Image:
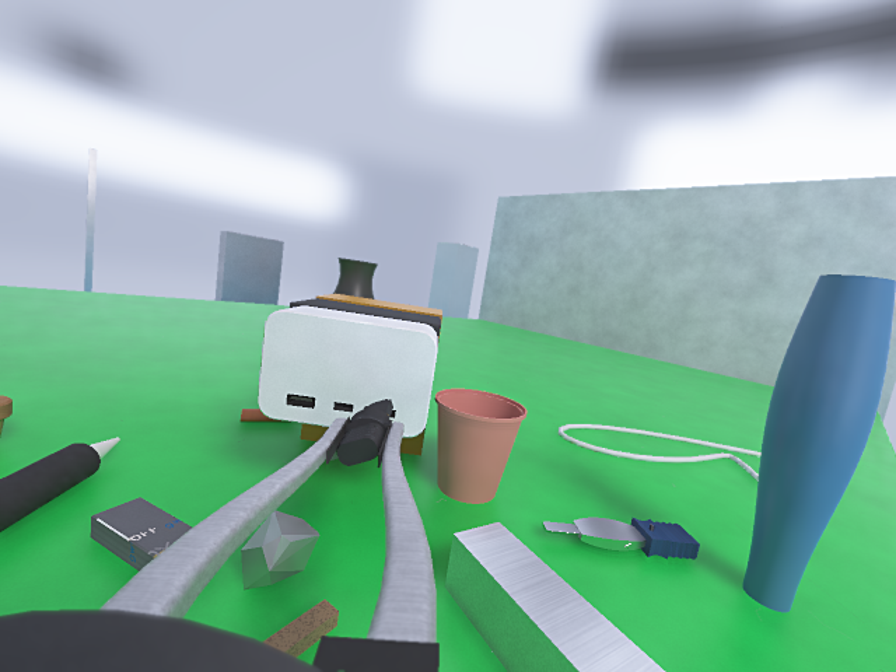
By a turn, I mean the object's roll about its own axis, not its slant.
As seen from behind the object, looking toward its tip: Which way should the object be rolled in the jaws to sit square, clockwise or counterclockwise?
clockwise

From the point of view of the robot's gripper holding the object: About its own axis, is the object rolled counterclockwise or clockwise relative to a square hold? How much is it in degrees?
21° counterclockwise

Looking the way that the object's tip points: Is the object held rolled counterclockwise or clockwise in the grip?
counterclockwise

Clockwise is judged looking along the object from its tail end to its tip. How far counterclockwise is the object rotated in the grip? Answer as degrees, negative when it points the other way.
+21
